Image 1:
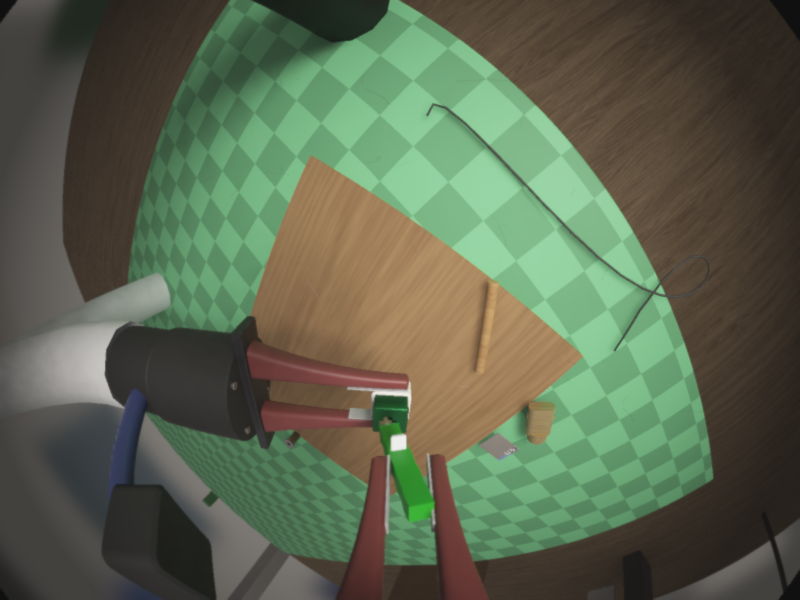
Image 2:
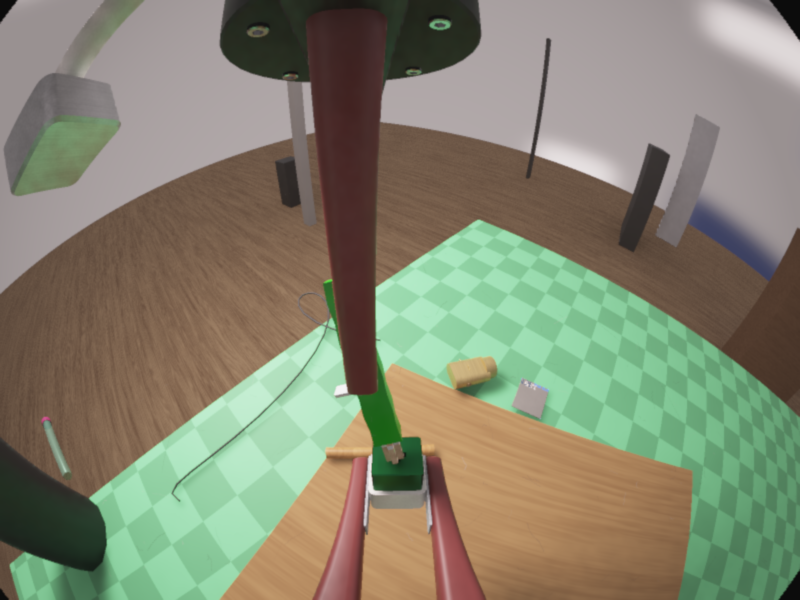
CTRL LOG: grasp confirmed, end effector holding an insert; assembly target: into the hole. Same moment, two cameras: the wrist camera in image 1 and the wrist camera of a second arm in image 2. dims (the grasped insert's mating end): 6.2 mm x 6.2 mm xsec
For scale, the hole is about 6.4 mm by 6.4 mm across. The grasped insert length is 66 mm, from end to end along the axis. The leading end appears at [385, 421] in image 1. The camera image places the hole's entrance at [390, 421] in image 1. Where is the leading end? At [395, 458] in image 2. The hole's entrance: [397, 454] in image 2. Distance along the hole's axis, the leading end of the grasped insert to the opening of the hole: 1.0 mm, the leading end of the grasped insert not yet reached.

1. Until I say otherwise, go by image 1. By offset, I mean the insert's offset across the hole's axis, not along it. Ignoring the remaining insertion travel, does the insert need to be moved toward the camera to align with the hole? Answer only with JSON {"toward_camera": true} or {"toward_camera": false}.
{"toward_camera": false}

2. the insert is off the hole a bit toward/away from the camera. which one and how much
toward, 1 mm

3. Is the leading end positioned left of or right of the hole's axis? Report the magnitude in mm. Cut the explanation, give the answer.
3 mm left

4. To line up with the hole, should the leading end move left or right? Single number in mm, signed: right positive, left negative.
3

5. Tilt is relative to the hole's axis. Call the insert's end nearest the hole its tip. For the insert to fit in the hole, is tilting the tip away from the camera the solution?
No

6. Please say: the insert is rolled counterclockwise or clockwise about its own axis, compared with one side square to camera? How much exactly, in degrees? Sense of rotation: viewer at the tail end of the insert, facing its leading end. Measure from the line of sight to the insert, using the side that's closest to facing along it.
Can't tell exactly from this view: somewhere between 20 degrees clockwise and 10 degrees counterclockwise. I'd look again from closer, or from another side.

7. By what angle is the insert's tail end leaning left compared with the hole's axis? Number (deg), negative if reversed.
-13

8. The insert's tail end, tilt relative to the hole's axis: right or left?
Right

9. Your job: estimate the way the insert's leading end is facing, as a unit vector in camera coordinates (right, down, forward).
[-0.22, -0.17, 0.96]

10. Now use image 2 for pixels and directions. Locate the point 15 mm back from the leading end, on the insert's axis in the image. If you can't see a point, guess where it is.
[384, 425]

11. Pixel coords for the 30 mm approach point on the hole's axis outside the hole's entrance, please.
[396, 393]

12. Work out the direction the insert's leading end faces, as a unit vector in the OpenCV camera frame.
[0.25, 0.95, 0.18]

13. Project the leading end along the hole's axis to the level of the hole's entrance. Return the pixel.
[395, 460]

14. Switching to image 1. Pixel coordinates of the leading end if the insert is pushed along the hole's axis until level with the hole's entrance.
[385, 420]

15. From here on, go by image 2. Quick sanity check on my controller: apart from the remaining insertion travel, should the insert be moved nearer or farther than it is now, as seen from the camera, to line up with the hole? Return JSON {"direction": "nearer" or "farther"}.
{"direction": "farther"}

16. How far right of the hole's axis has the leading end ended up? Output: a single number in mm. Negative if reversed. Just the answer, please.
-1
